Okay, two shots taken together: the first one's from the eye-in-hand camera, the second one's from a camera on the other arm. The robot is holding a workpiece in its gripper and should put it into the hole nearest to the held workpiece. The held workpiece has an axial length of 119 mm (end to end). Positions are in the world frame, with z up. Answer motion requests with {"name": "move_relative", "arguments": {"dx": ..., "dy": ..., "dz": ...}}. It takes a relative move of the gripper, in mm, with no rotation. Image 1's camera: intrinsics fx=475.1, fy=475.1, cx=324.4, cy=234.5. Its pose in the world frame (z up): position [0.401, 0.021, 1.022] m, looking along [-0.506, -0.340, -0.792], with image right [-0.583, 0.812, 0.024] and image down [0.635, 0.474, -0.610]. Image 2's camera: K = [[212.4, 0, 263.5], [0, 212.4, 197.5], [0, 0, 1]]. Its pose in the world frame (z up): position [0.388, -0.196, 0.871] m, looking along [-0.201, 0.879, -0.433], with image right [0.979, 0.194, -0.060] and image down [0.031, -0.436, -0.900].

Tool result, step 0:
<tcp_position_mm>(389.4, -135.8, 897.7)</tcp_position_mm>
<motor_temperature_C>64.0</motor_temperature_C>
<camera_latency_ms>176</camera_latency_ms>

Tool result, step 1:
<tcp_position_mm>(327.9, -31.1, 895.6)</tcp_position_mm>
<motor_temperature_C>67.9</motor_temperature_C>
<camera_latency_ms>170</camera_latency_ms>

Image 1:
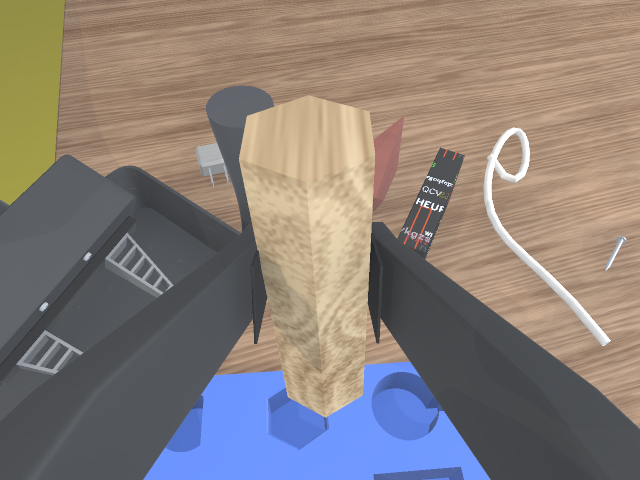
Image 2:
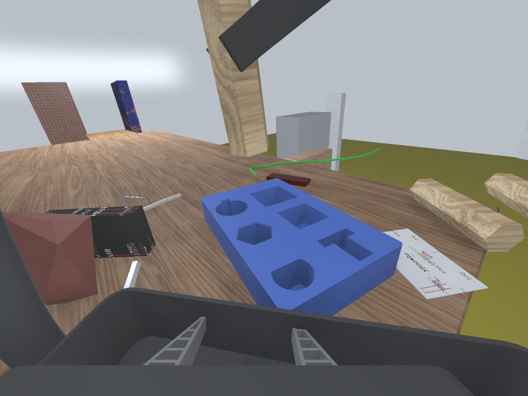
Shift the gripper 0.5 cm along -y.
{"name": "move_relative", "arguments": {"dx": 0.0, "dy": -5.0, "dz": 0.0}}
